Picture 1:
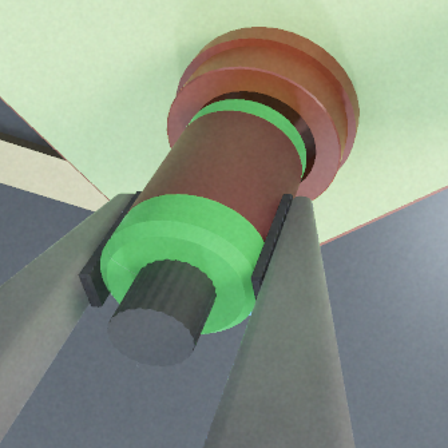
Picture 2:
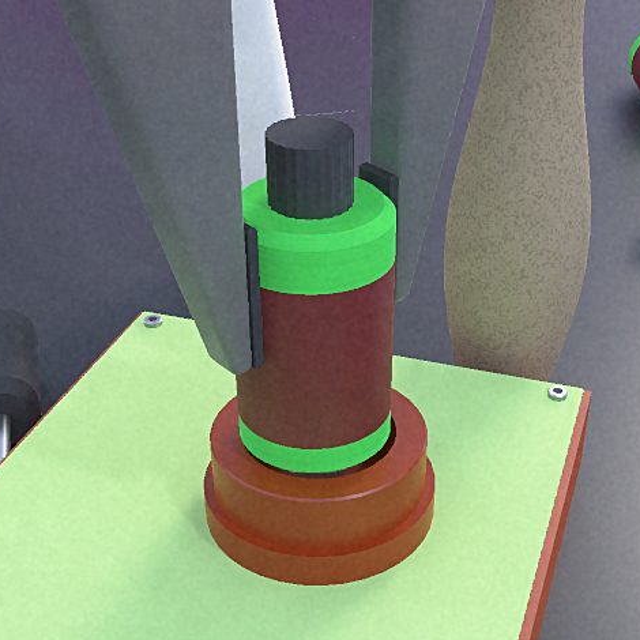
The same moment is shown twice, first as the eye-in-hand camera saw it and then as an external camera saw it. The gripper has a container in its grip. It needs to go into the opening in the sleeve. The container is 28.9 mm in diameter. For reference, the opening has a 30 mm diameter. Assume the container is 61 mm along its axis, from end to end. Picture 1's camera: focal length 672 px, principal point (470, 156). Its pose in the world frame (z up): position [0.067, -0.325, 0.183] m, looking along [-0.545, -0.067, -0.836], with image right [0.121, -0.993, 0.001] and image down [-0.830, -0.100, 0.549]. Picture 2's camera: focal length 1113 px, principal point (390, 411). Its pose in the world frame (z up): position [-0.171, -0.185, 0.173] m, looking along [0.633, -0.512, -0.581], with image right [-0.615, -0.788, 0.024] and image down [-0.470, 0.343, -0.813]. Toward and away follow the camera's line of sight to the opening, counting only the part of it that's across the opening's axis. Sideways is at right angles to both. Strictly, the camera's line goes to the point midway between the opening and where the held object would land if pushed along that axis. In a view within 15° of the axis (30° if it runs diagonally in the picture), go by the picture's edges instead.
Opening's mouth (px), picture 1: (254, 145)
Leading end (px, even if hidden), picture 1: (248, 147)
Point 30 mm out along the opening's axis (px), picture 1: (216, 222)
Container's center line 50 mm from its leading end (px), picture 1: (174, 293)
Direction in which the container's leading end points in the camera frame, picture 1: [0.00, -0.55, 0.84]
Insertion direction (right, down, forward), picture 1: [0.00, -0.55, 0.84]
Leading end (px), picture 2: (315, 433)
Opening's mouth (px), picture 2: (319, 430)
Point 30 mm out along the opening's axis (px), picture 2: (317, 295)
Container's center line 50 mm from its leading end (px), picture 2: (310, 193)
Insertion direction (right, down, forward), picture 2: [-0.02, 0.81, 0.58]
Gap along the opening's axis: 0.2 mm
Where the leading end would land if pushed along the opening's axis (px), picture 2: (315, 434)
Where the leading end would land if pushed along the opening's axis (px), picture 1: (249, 146)
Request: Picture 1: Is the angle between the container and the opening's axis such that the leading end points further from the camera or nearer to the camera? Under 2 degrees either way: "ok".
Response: ok
